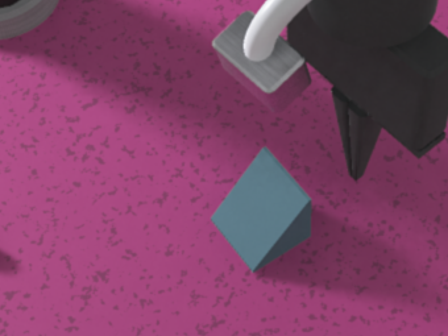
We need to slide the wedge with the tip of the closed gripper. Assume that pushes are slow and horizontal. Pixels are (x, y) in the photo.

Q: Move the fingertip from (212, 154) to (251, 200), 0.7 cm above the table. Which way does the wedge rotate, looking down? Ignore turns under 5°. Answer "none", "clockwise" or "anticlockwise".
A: none
